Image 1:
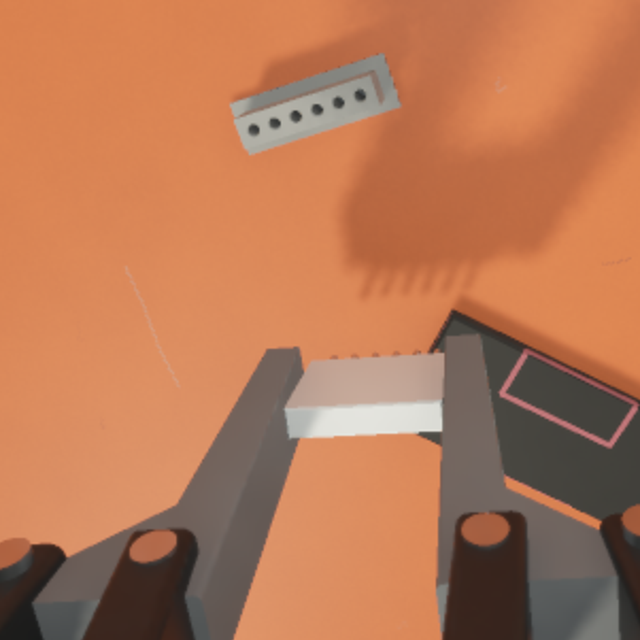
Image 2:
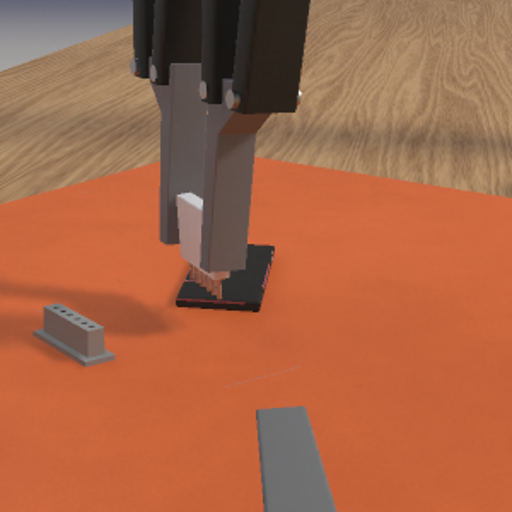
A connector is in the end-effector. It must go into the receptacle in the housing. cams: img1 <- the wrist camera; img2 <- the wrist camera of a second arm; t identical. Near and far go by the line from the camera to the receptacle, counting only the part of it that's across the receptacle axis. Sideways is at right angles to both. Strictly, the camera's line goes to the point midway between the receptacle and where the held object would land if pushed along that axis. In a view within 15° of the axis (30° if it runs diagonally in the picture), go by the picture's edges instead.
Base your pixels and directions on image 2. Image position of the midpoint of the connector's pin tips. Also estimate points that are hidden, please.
(206, 288)
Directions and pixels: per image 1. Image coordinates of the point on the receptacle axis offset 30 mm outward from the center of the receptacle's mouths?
(258, 156)
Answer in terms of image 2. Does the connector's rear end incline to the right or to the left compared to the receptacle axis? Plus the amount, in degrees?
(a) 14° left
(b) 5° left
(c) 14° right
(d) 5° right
b
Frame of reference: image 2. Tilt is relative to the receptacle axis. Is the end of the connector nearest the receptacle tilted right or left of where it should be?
right
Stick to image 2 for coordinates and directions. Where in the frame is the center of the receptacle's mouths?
(73, 316)
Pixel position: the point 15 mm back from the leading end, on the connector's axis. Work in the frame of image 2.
(202, 237)
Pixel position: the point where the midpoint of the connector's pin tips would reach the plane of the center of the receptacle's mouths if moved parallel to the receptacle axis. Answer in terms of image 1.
(386, 354)
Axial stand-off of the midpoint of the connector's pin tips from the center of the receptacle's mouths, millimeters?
0.4 mm
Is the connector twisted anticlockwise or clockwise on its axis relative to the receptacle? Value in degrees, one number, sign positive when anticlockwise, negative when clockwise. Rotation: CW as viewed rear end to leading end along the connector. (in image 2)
-12
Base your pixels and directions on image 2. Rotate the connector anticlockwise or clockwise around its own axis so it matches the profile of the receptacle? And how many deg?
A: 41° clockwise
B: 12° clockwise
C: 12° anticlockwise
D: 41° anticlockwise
C
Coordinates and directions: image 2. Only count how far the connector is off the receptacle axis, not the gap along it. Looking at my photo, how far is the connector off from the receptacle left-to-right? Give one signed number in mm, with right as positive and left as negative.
+35.5 mm
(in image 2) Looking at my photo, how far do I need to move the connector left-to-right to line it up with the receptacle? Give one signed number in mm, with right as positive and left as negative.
-35.5 mm
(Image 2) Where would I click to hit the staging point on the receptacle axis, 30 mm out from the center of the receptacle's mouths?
(71, 204)
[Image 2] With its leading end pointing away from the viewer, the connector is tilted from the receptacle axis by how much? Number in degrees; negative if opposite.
3
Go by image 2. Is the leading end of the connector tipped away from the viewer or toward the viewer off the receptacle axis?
away
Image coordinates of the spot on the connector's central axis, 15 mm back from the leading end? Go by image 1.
(373, 391)
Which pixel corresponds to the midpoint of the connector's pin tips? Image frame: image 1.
(385, 355)
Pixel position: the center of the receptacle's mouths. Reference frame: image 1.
(306, 113)
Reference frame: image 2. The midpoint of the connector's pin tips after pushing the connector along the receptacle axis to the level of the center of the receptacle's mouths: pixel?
(206, 289)
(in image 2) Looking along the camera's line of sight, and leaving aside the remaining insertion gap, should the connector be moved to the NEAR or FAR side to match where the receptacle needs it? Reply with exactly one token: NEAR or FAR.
NEAR
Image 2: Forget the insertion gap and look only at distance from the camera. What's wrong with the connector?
Too far from the camera.
